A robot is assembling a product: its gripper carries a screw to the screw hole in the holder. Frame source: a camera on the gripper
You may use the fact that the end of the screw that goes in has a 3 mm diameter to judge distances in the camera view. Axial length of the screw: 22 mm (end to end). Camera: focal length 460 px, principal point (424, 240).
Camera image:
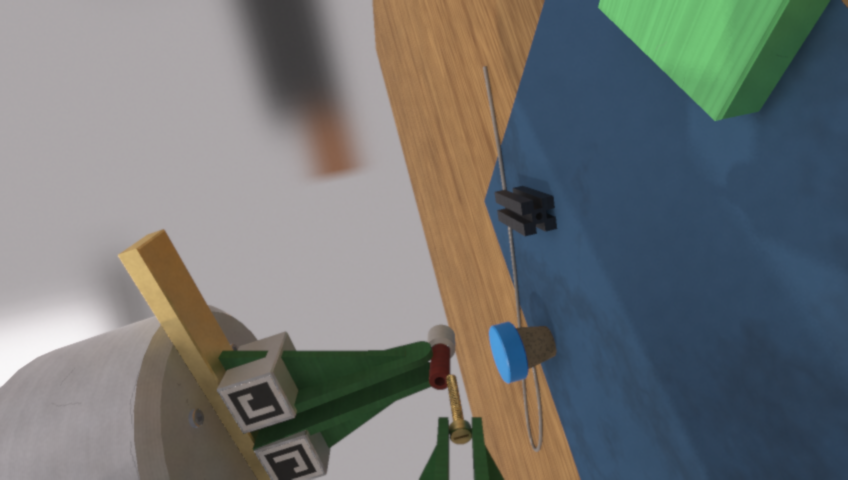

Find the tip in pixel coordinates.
(451, 378)
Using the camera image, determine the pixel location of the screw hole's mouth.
(439, 381)
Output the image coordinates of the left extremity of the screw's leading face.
(446, 378)
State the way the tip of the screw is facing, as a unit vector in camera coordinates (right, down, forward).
[-0.06, -0.39, 0.92]
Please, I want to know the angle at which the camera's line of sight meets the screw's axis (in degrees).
40
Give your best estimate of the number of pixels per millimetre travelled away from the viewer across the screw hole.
2.7
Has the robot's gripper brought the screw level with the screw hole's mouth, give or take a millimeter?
yes
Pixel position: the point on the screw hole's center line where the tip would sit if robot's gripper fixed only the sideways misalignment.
(439, 382)
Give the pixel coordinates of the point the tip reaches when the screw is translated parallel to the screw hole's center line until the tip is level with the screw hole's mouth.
(451, 376)
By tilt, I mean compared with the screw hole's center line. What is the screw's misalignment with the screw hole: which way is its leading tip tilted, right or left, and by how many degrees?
Left, 6 degrees
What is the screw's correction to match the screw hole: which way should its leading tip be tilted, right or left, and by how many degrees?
Right, 6 degrees
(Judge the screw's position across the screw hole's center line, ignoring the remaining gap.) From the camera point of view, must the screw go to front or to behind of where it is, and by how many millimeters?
To behind, 1.8 mm
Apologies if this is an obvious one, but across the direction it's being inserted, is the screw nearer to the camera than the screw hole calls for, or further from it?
nearer
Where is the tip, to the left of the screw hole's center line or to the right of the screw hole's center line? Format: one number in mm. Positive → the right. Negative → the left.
3.3
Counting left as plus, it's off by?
-3.3 mm
